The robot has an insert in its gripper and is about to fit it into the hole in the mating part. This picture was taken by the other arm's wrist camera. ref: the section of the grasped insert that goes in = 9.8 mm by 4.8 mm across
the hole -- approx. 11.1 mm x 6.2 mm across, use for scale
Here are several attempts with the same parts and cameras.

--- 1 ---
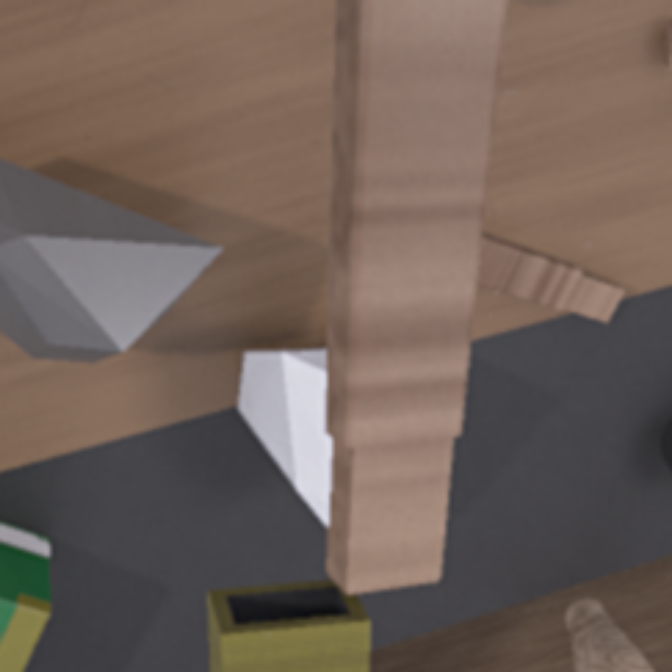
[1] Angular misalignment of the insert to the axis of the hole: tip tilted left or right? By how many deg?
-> 1° left

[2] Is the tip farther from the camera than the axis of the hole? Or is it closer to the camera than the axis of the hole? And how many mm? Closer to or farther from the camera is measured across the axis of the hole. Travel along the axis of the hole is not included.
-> 2 mm farther

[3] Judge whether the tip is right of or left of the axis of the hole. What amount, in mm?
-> 9 mm right

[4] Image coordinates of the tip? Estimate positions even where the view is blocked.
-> (383, 578)

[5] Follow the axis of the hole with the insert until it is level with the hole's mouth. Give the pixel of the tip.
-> (382, 596)

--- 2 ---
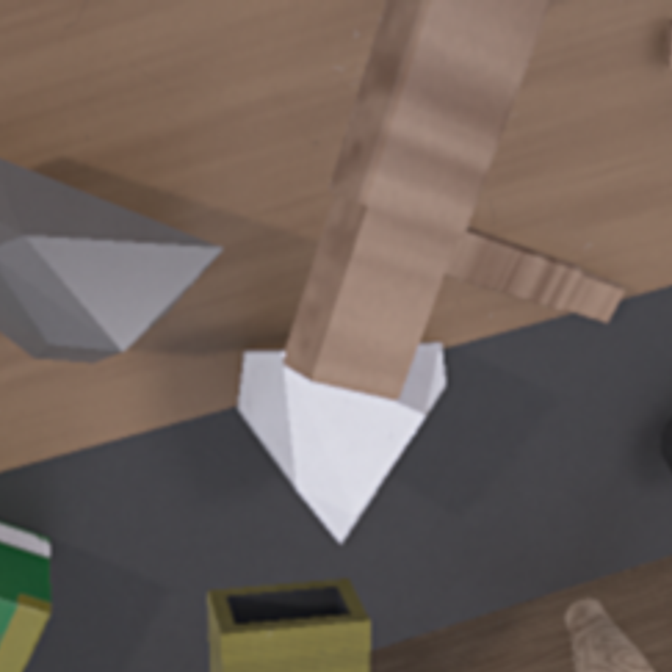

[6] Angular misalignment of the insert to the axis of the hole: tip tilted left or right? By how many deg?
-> 18° left

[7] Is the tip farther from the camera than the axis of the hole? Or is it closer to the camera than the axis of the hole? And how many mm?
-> 1 mm farther

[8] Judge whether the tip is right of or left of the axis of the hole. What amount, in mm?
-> 5 mm right

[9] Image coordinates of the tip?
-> (340, 384)

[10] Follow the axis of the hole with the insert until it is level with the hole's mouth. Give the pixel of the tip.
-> (335, 602)

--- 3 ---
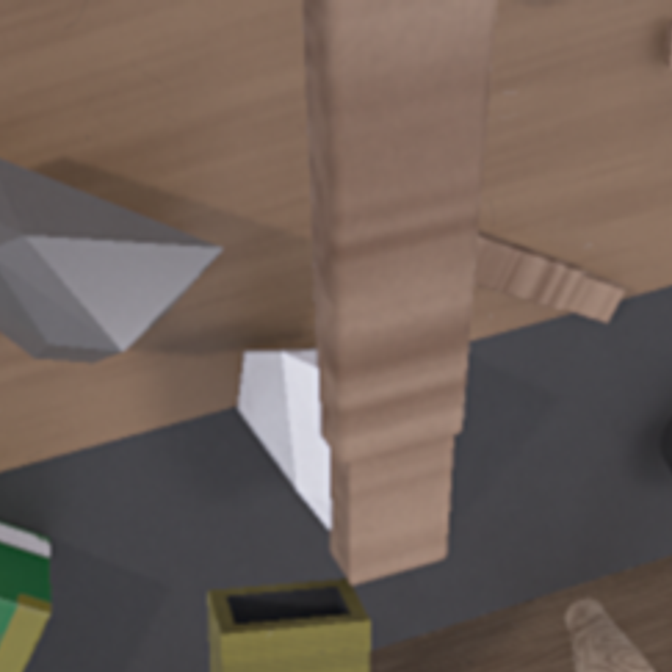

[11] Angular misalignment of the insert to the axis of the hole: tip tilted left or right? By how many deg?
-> 2° right

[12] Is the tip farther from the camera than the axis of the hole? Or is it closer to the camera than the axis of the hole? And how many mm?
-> 3 mm farther

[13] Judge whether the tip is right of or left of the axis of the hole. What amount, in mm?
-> 9 mm right

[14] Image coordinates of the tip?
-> (388, 557)

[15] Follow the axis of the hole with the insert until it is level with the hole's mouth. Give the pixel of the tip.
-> (386, 594)

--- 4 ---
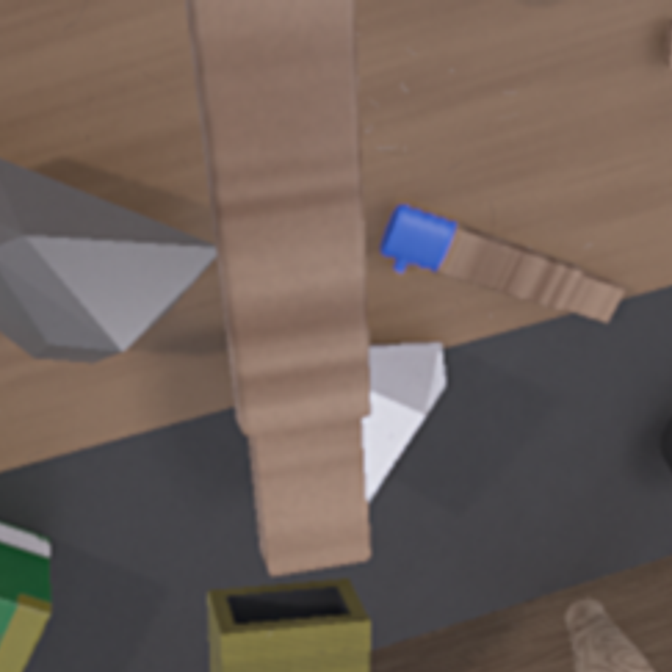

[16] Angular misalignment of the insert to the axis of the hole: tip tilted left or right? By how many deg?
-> 5° right

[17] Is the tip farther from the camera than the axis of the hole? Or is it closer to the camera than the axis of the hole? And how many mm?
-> 4 mm farther

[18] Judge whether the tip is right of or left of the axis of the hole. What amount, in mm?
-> 3 mm right

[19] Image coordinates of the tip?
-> (315, 557)

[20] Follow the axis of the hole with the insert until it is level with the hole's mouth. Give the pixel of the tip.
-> (314, 586)
